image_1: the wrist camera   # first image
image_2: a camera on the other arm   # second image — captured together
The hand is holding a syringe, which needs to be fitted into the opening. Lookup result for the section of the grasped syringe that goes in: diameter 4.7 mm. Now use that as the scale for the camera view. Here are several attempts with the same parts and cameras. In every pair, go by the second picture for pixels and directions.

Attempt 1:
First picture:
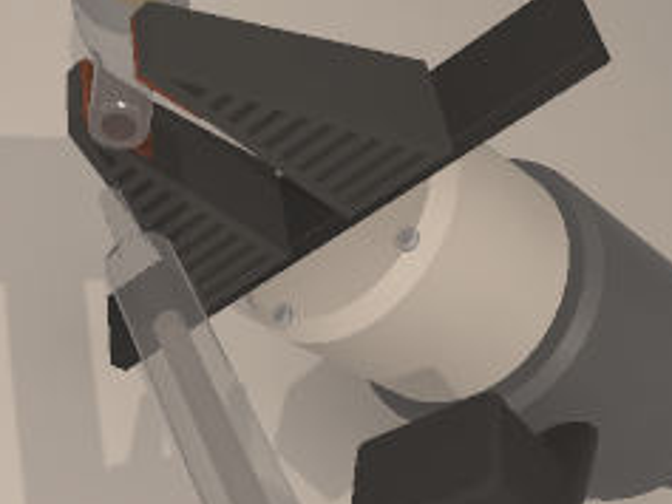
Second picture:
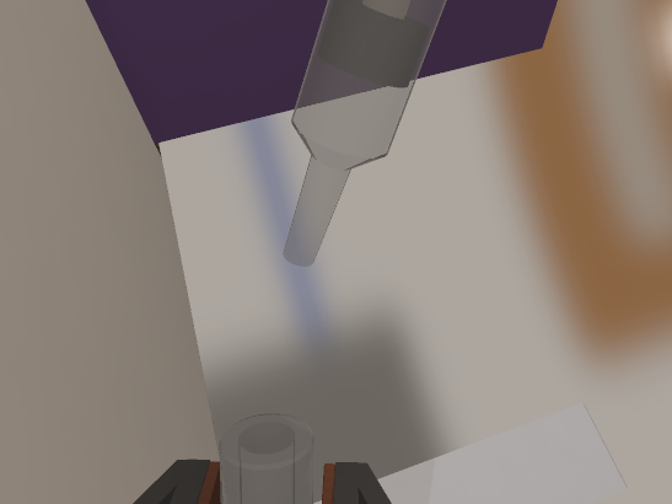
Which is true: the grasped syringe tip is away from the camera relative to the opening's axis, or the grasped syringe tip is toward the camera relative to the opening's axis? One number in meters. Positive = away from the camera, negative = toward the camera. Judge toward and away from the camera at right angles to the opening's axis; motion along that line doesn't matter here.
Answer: 0.0027
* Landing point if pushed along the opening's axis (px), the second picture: (297, 422)
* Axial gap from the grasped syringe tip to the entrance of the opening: 0.0216 m

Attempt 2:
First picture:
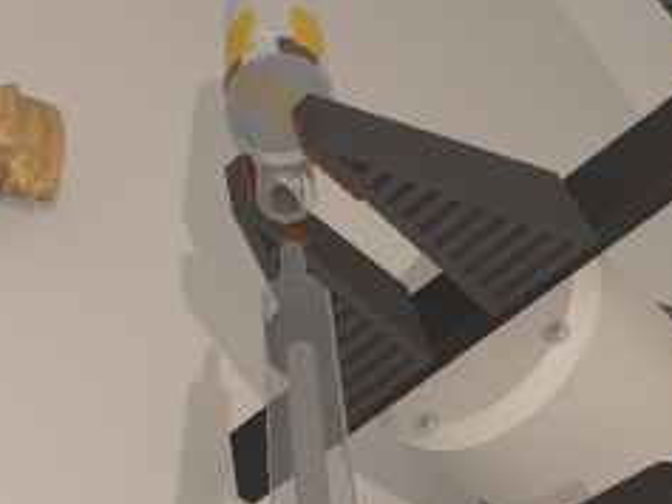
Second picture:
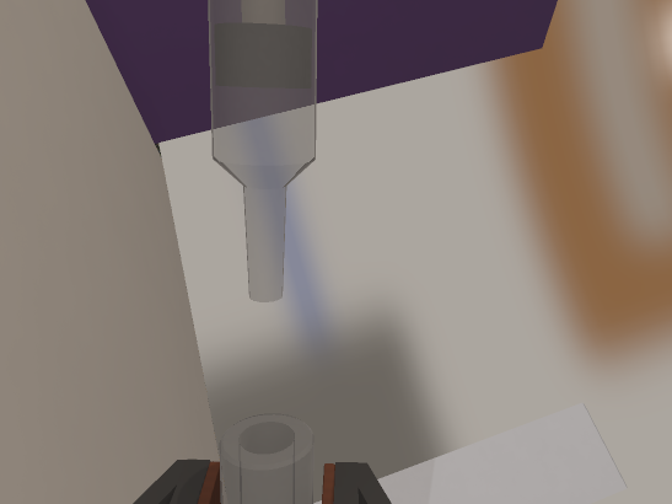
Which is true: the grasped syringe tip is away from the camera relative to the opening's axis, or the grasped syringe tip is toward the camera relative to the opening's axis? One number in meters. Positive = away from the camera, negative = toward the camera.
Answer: 0.0000
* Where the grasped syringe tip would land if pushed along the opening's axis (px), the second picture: (267, 437)
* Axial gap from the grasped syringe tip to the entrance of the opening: 0.0179 m
